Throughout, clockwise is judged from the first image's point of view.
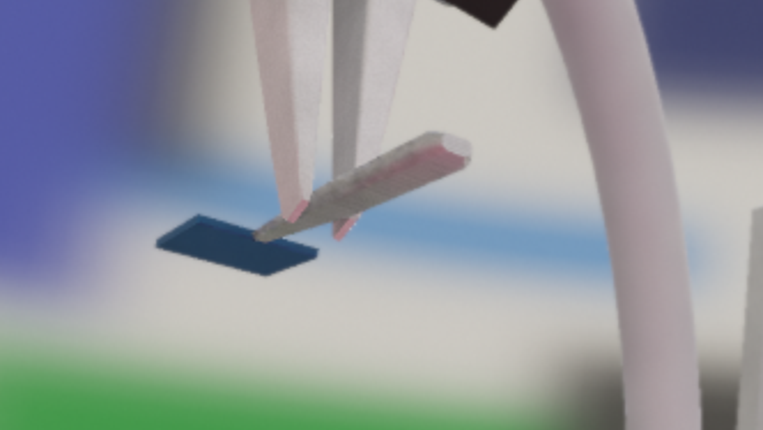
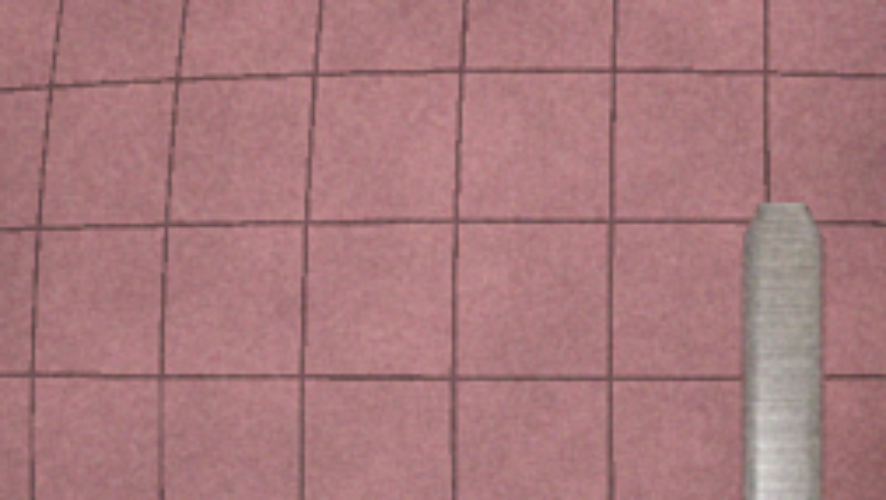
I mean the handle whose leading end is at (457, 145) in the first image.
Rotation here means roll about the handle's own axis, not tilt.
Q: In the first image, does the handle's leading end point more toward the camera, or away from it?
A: toward

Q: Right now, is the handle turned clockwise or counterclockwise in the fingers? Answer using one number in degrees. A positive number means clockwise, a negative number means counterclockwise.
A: -5
